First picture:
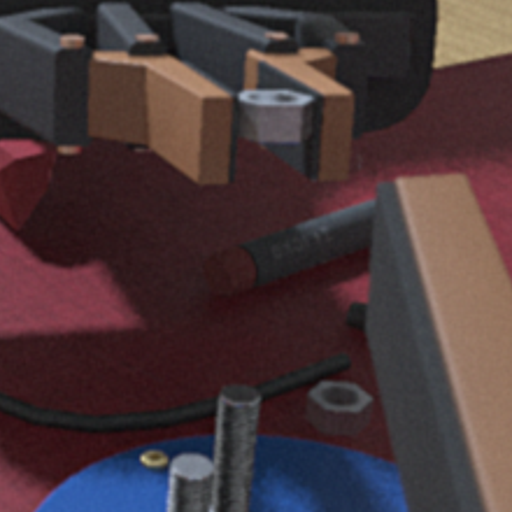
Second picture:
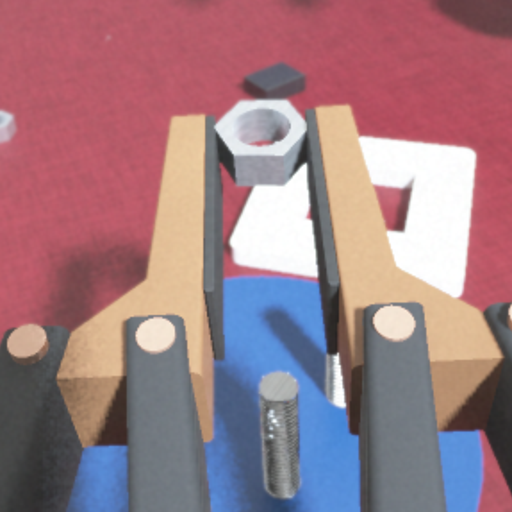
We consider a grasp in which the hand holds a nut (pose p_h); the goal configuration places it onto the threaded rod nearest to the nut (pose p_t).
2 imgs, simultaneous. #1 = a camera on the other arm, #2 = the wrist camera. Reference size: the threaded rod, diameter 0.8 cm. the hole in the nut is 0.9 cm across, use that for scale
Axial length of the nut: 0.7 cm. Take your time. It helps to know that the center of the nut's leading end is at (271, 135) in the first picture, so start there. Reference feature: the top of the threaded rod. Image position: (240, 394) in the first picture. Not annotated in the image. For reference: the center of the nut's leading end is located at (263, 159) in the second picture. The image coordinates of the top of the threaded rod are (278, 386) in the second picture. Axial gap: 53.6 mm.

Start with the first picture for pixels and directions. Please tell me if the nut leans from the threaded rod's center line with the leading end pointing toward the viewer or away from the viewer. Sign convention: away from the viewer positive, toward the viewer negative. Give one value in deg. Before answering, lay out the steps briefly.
Leading end at (271, 135)
10 mm back along its center line: (274, 79)
If it were straight, that would be at (276, 82)
The difference has a component of 2.8 px away from the viewer
At about 1.86 px/mm, that's 2.8 / 1.86 = 1.5 mm
Its upper end leans asin(1.5 / 10) = 9° that way, so its leading end points toward the viewer
So: -9
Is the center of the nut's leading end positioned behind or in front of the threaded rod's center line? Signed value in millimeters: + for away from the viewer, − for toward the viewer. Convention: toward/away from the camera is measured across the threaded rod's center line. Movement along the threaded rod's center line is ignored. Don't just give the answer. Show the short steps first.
The first picture: leading end at (271, 135), threaded rod at (240, 394)
The second picture: leading end at (263, 159), threaded rod at (278, 386)
Let g be the gap along the axis, d the offset away from the first picture's camera, and s the offset to the right in the first picture
s ≈ 1.0 mm
In the first picture it looks 46.6 mm out along the axis: 0.87 g + 0.5 d = 46.6
In the second picture it looks 34.6 mm out along the axis: 0.65 g - 0.72 d + 0.24 s = 34.6
Solving: g = 53.3 mm, d = 0.4 mm
So: +0.4
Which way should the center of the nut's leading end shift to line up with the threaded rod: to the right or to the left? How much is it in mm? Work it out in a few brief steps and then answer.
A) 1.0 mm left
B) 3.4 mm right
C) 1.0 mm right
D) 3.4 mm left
Leading end at (271, 135), threaded rod at (240, 394)
Gap along the axis ≈ 53.6 mm
Pushed straight on, it lands at (245, 393)
Its miss has a component of 5.4 px to the right
Scale that way ≈ 5.22 px/mm
Offset = 5.4 / 5.22 = 1.0 mm
So: A
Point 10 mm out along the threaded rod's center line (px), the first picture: (244, 348)
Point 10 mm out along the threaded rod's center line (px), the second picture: (277, 350)
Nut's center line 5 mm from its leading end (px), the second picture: (261, 135)
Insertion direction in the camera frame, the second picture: [0.07, 0.84, 0.54]
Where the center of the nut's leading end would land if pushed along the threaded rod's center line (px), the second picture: (273, 386)
